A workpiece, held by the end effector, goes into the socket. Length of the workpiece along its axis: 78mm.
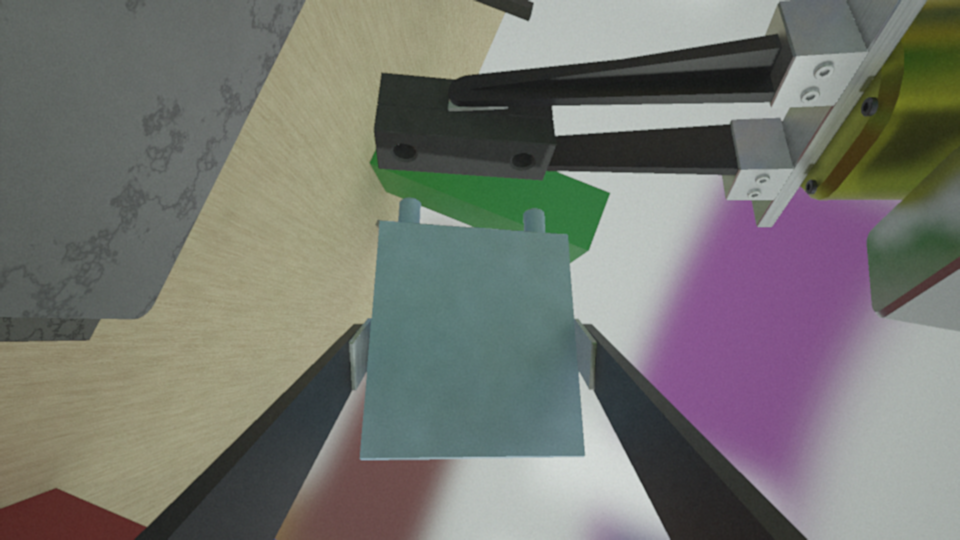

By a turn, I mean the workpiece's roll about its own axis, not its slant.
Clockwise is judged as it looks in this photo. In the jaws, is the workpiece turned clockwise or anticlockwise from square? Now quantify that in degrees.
Clockwise, 10°
